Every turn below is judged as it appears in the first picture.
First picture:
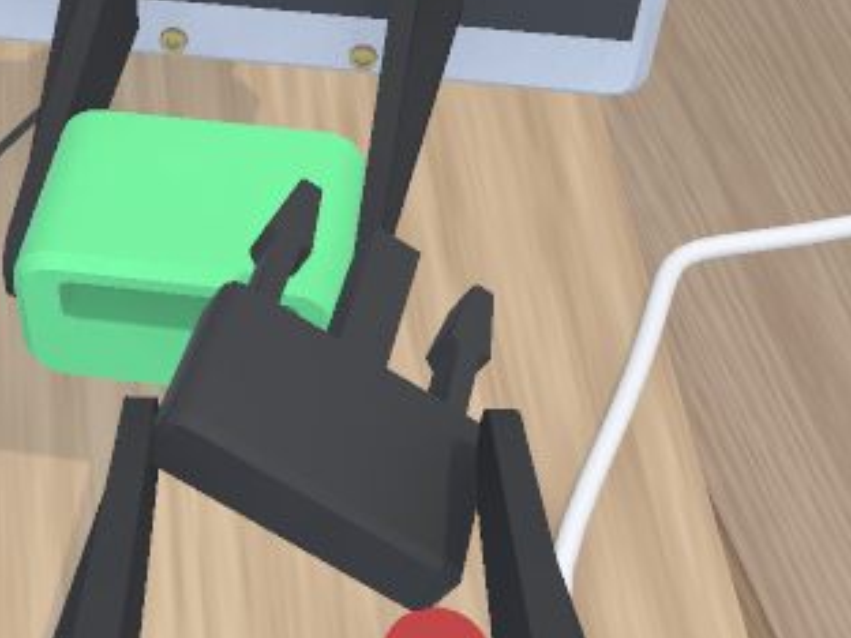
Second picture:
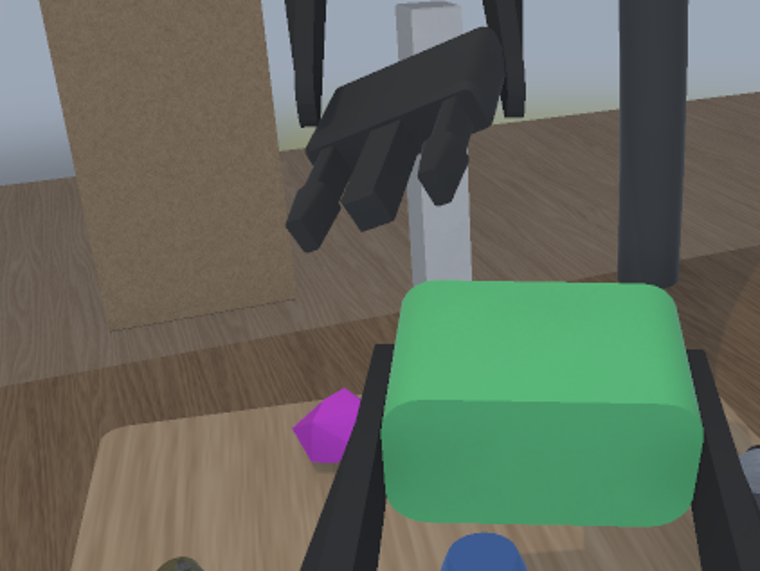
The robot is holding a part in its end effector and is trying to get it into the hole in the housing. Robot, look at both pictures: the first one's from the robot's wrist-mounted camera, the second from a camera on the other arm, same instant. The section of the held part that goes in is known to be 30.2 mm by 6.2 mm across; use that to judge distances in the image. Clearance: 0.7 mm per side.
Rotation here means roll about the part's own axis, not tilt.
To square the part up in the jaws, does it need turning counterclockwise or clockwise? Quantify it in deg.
counterclockwise, 27°
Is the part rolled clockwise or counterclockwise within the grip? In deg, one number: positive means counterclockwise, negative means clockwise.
-27
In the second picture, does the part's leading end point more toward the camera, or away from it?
toward
